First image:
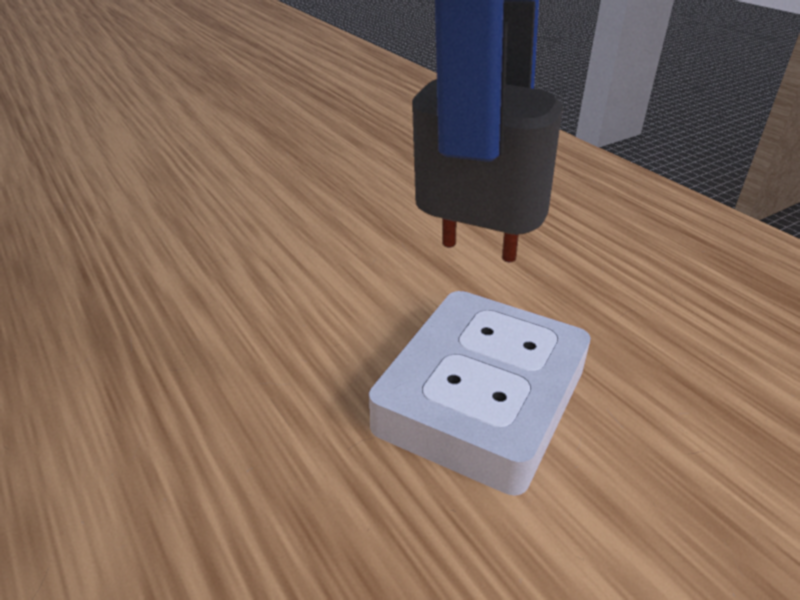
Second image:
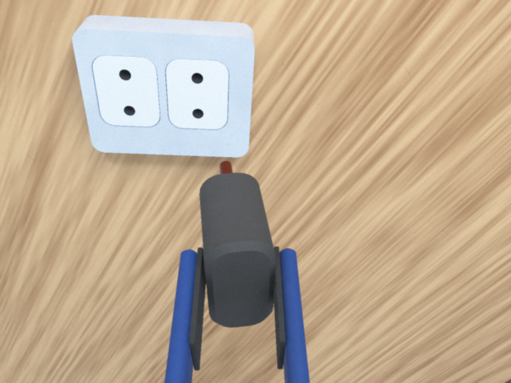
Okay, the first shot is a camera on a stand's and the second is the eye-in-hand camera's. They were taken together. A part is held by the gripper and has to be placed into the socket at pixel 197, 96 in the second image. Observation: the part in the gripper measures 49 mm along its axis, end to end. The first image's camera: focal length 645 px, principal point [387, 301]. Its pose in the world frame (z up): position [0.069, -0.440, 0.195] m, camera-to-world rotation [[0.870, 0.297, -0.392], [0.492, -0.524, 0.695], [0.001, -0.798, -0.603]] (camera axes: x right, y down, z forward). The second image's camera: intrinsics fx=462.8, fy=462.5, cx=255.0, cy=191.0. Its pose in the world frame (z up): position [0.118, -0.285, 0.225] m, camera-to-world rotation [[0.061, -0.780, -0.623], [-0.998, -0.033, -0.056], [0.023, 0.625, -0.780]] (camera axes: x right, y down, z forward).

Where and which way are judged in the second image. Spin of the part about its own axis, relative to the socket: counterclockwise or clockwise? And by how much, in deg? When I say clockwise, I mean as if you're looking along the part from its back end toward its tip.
Counterclockwise, 3°

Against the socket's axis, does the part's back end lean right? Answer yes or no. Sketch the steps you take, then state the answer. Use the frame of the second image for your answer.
Tip at [226, 185]
30 mm back along its center line: [234, 243]
If it were straight, that would be at [224, 243]
The difference has a component of 10.7 px right
At about 3.14 px/mm, that's 10.7 / 3.14 = 3.4 mm
Its back end leans asin(3.4 / 30) = 7° that way, so its tip points left
=> Yes
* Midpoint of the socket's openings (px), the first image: [476, 387]
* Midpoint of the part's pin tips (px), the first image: [478, 251]
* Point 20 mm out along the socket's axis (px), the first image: [481, 348]
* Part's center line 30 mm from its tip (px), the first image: [482, 164]
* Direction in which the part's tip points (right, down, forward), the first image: [0.06, 0.73, 0.68]
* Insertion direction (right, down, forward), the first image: [0.00, 0.80, 0.60]
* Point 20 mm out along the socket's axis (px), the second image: [194, 116]
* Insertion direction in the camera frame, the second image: [-0.02, -0.63, 0.78]
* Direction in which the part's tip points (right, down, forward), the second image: [-0.14, -0.63, 0.77]
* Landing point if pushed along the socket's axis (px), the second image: [230, 96]
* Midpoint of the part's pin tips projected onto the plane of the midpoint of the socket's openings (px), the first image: [461, 415]

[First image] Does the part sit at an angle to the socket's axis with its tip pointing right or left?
Right

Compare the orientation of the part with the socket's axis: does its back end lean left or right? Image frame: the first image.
Left
